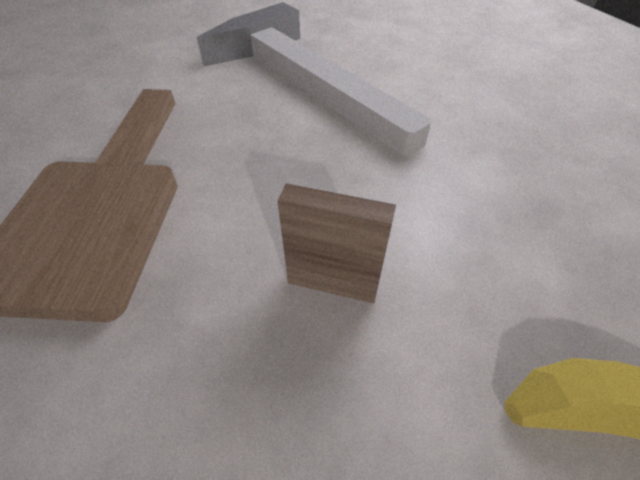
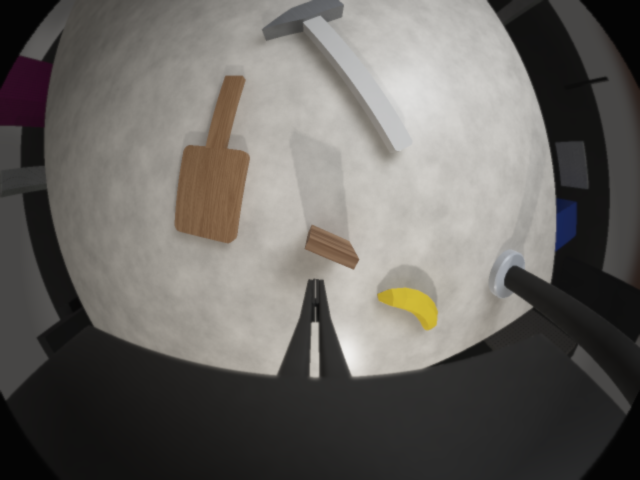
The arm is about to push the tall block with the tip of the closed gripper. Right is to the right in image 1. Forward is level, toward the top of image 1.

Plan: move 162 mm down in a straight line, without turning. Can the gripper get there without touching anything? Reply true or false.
false
